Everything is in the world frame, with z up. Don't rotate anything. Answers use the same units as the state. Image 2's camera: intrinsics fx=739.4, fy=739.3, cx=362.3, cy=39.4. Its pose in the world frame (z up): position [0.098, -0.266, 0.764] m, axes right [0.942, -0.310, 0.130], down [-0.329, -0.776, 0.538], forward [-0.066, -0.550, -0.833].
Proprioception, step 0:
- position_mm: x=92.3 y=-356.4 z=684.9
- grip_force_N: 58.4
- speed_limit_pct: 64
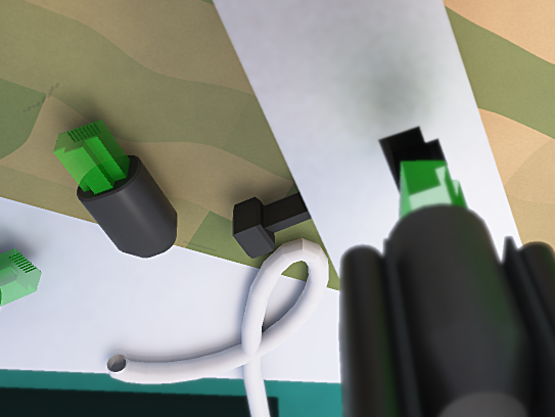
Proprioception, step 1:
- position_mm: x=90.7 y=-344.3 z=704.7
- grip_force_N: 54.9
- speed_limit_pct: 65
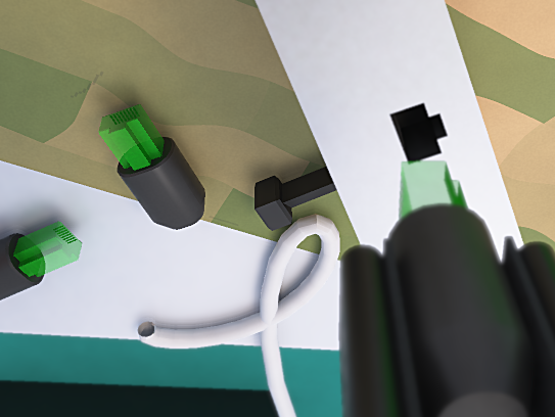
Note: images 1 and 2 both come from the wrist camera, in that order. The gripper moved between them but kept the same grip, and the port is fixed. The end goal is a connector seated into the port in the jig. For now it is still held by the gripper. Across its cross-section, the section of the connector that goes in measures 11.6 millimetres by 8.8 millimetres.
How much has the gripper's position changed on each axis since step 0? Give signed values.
x=-1.6 y=12.1 z=19.8
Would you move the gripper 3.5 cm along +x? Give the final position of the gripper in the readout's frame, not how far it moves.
x=125.7 y=-344.3 z=704.7
